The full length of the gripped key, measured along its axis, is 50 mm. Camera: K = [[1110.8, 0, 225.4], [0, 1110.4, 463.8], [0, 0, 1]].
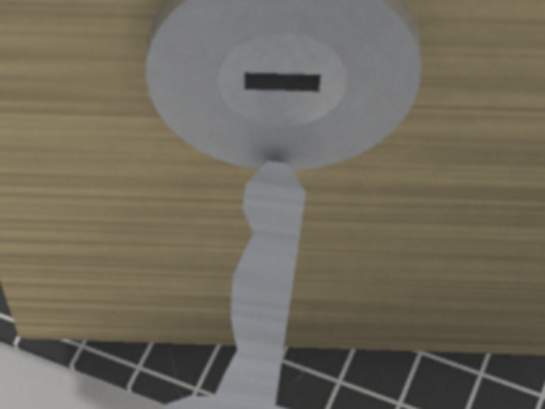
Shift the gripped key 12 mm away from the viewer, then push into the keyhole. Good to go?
Not yet. That move goes the wrong way. Swing the gripped key's back end 6.8° to the right and 20.4° toward the viewer, pivoting on its leading end. Shift the gripped key 12 mm toward the viewer. Then guide it straight in.
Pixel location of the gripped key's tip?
(276, 165)
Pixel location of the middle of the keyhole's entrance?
(282, 81)
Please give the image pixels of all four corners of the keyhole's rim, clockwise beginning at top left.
(244, 71), (321, 73), (319, 91), (244, 89)
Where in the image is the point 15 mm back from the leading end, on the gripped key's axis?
(258, 293)
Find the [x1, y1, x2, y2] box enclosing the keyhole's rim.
[244, 71, 321, 91]
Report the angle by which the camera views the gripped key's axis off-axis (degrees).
71.2
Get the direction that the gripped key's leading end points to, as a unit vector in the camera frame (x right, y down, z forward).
[0.14, -0.99, 0.06]
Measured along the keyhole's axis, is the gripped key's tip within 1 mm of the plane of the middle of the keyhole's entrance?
yes
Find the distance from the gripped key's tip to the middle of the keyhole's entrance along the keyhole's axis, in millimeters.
1
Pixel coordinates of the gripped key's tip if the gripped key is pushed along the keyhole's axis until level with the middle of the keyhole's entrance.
(276, 160)
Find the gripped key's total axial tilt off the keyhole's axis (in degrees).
21.5
